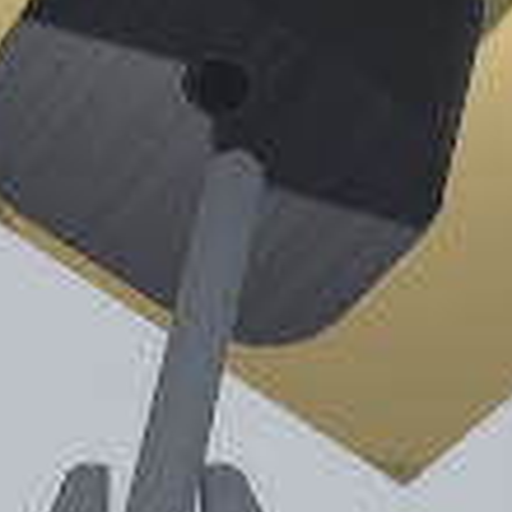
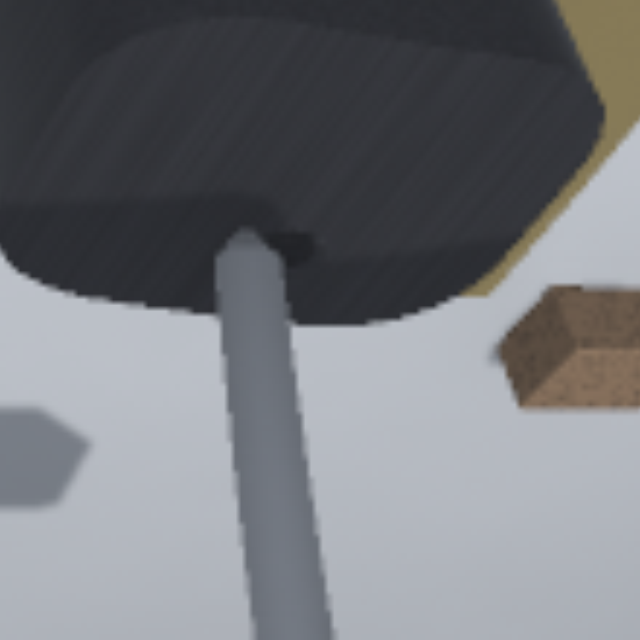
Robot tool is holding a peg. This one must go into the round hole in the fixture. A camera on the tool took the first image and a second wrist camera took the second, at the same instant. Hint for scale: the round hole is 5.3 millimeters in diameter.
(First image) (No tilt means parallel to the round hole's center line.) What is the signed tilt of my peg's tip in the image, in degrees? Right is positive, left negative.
-5.5°
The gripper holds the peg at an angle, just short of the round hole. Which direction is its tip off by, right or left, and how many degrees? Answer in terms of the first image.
Left, 5.5 degrees
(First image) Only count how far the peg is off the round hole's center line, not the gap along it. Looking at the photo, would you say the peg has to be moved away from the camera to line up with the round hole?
No
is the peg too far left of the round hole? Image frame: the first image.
no
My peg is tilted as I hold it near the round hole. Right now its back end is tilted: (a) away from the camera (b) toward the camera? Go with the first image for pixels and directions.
b
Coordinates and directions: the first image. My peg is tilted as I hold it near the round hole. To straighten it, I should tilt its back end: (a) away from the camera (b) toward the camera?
a
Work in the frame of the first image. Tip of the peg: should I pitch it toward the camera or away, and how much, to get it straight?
Toward, 1.7°
